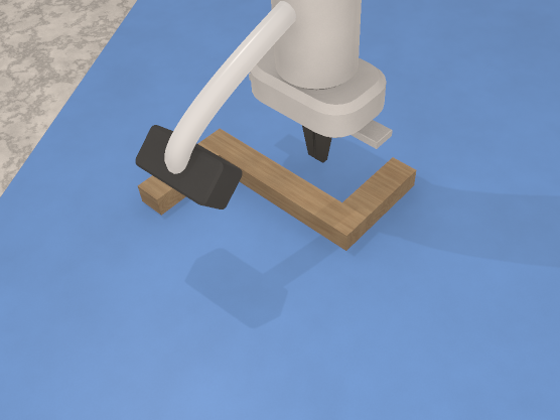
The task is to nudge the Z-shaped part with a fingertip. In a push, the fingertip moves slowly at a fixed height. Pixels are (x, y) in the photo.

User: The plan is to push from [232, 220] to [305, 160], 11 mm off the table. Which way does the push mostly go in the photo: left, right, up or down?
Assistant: right

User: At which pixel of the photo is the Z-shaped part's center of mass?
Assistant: [279, 185]

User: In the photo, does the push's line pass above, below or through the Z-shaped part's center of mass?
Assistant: Through it

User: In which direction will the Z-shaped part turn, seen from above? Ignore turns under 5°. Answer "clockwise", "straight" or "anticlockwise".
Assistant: straight
